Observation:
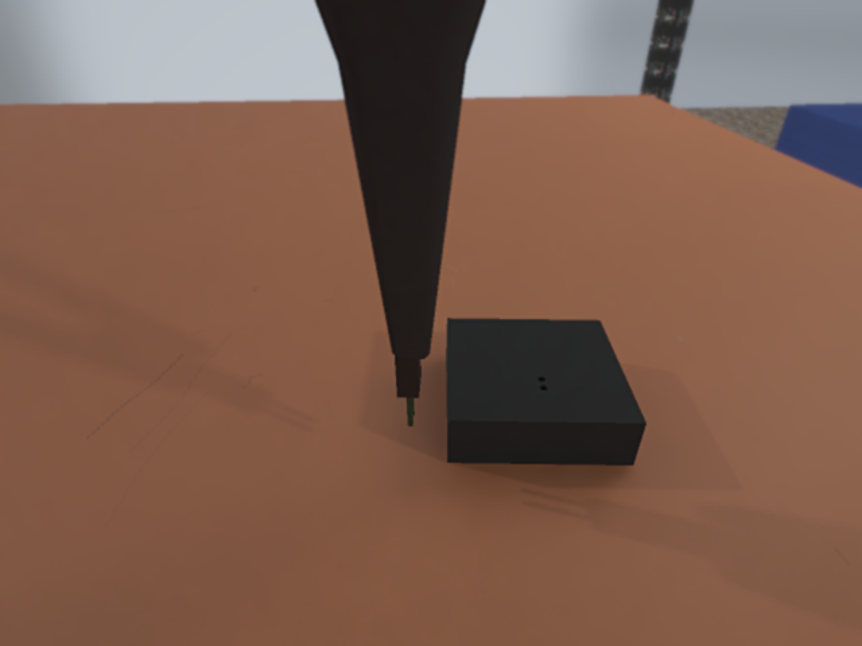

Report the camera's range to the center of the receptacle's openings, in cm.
10.6 cm
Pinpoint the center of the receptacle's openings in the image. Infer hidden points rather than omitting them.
[542, 383]
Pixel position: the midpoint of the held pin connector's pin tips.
[411, 419]
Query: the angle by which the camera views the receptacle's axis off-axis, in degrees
51°
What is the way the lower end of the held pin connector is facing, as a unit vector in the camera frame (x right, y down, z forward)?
[0.01, 0.85, 0.53]
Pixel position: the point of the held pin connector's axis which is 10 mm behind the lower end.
[408, 372]
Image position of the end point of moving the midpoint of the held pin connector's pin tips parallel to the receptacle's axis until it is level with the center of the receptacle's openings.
[411, 425]
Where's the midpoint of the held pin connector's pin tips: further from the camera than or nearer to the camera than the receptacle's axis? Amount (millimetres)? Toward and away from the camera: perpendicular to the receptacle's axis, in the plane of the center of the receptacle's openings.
nearer, 14.5 mm
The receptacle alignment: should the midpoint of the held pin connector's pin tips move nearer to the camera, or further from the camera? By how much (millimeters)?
further, 14.5 mm
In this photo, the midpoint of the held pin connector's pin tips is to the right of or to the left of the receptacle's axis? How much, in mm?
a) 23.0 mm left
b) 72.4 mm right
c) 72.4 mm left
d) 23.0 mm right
a
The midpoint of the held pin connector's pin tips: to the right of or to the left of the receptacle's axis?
left
